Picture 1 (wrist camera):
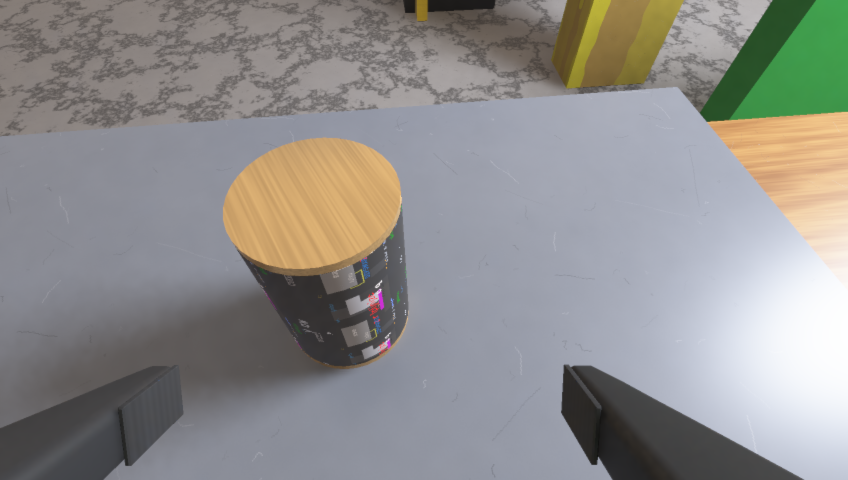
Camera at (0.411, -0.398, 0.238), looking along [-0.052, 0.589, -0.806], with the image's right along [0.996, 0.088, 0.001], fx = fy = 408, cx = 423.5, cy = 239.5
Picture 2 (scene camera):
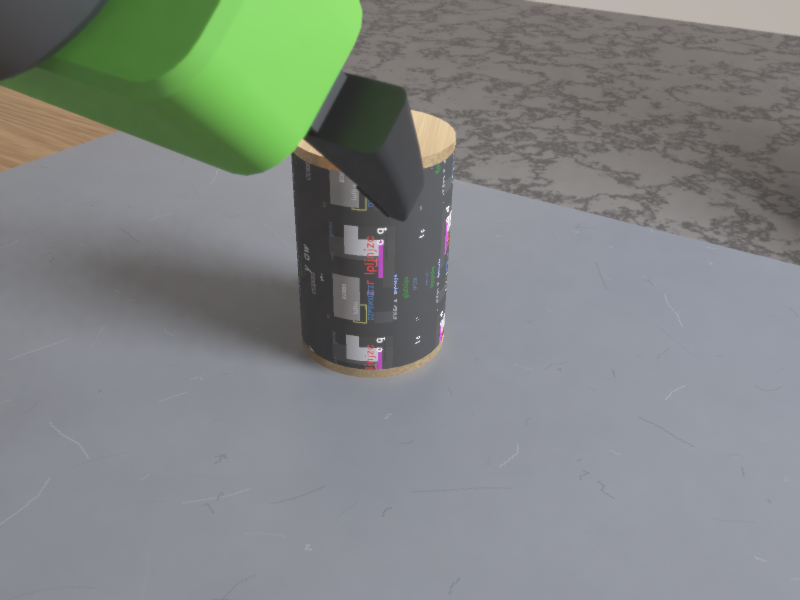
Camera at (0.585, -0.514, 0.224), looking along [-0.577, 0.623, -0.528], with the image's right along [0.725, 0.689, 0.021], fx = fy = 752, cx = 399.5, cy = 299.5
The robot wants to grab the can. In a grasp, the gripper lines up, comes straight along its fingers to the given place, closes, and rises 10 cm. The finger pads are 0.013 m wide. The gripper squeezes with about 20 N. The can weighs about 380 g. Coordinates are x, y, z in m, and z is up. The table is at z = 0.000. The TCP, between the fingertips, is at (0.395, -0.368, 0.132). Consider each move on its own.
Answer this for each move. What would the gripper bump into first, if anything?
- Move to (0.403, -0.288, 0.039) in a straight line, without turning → The can
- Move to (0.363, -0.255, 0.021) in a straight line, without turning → The can
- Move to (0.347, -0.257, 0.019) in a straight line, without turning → The can
